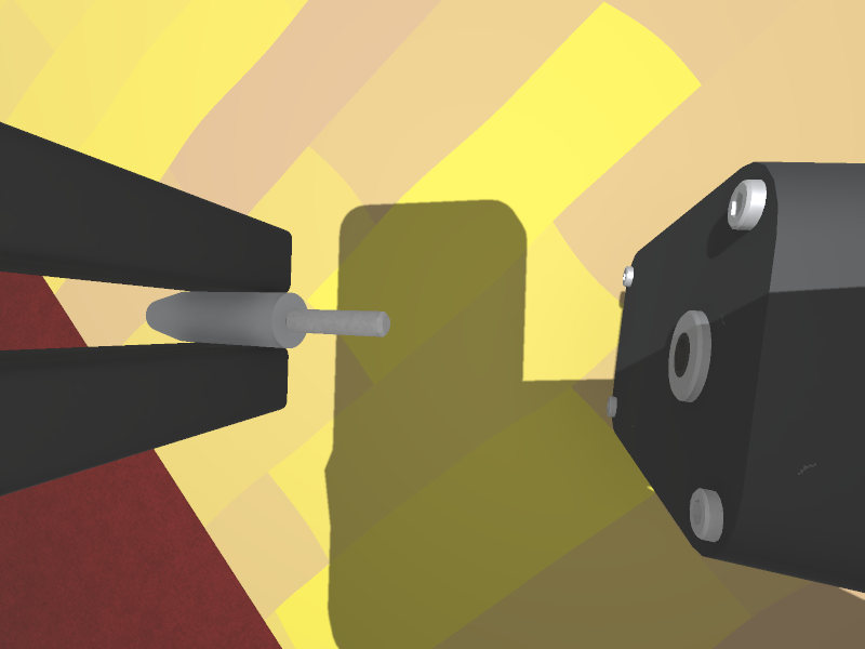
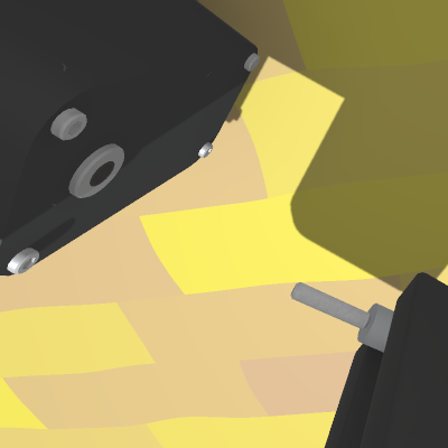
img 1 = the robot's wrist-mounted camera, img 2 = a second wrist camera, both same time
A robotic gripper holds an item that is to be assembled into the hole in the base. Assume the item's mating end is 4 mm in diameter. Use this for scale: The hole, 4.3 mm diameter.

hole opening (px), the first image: (681, 354)
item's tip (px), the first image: (386, 324)
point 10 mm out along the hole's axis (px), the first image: (601, 345)
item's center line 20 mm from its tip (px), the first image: (281, 320)
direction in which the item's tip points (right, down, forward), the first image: [0.94, 0.04, -0.35]
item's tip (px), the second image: (293, 289)
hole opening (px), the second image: (102, 173)
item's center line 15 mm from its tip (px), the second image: (355, 316)
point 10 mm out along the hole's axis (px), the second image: (152, 204)
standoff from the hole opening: 41.6 mm
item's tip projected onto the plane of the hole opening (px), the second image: (101, 172)
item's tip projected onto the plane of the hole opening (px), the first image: (682, 361)
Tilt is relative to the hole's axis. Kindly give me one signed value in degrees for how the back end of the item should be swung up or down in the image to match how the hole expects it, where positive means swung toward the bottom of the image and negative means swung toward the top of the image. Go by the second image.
+7.3°
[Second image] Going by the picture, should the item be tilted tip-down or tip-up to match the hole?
tip-up
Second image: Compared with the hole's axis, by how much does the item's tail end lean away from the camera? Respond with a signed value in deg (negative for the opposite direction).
1.2
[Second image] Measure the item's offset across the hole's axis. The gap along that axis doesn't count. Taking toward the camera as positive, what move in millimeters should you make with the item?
-1.0 mm
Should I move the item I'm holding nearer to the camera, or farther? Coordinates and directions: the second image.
I should move it farther.
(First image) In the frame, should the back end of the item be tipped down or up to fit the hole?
up
